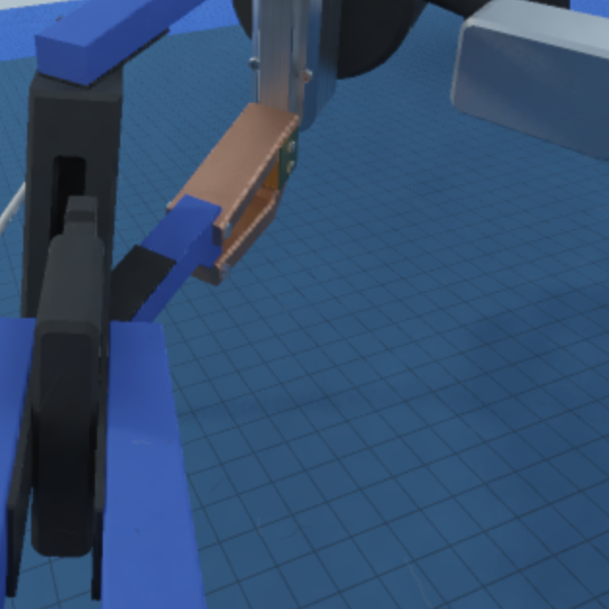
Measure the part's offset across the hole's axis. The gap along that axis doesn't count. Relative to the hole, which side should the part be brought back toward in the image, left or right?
Left

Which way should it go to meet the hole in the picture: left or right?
Left

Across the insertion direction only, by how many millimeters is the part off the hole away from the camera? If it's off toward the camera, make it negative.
+1.8 mm
